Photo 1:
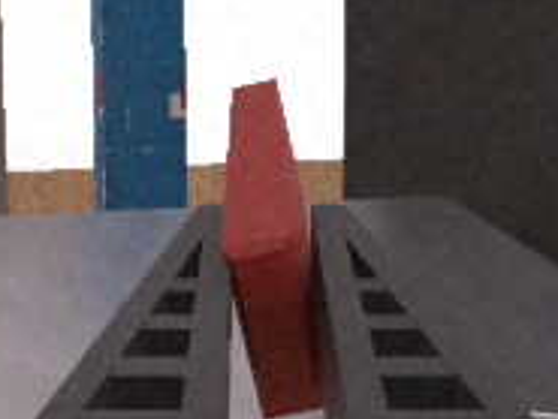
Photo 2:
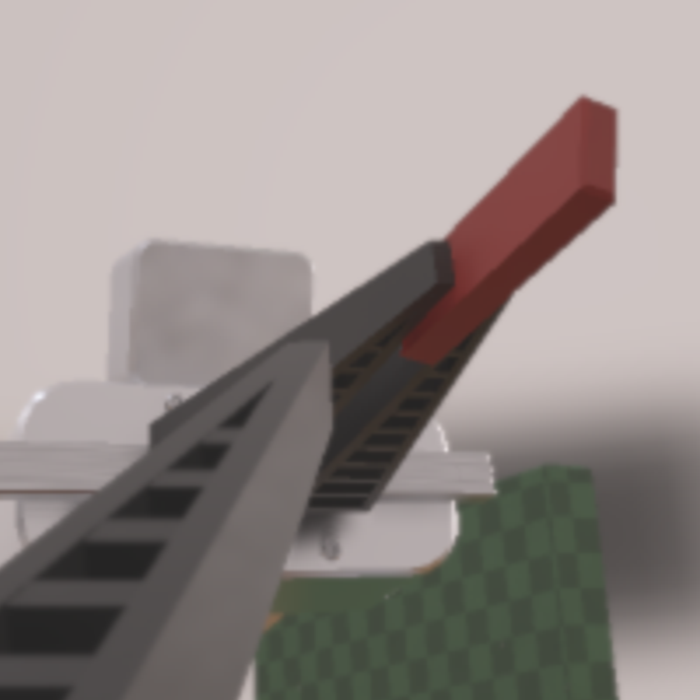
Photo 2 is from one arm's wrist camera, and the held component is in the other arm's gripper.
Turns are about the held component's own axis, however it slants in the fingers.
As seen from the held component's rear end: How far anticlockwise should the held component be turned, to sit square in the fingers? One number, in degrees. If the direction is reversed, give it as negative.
-13
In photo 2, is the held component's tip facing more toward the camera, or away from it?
toward
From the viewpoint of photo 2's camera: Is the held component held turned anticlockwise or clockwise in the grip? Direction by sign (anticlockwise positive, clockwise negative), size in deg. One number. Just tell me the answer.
-13
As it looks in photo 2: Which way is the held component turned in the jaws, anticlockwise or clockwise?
clockwise
